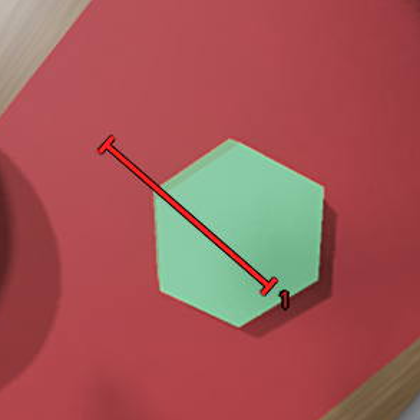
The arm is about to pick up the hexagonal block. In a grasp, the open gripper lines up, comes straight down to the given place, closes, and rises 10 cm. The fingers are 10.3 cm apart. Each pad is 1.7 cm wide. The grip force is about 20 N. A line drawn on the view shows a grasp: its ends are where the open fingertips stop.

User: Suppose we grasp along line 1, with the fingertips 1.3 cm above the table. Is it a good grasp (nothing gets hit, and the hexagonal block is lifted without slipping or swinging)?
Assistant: No
